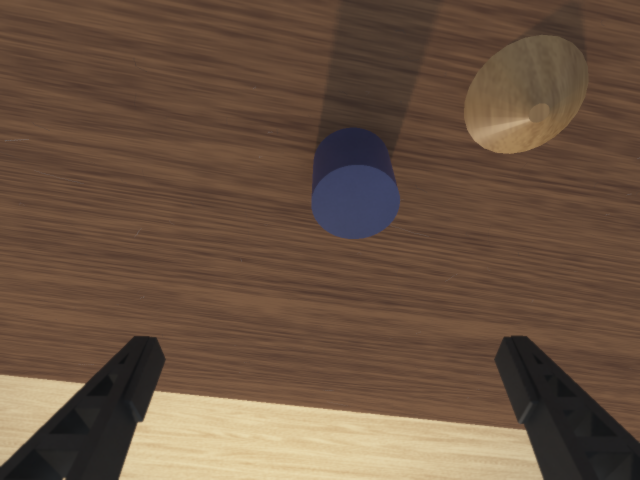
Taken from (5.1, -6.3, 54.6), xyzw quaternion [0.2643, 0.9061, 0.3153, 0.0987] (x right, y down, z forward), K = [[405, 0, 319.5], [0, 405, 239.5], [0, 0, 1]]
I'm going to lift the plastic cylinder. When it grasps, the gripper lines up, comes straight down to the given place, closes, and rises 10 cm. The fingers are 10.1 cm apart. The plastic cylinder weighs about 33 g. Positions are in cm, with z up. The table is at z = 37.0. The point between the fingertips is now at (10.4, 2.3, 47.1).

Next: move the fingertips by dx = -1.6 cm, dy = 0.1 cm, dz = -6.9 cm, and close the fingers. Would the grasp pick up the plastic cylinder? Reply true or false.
true

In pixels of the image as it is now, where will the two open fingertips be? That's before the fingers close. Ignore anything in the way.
(241, 200) and (482, 198)

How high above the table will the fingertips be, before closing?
3.2 cm

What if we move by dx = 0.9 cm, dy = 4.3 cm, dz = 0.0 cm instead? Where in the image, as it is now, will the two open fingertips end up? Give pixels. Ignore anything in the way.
(230, 417) and (509, 418)
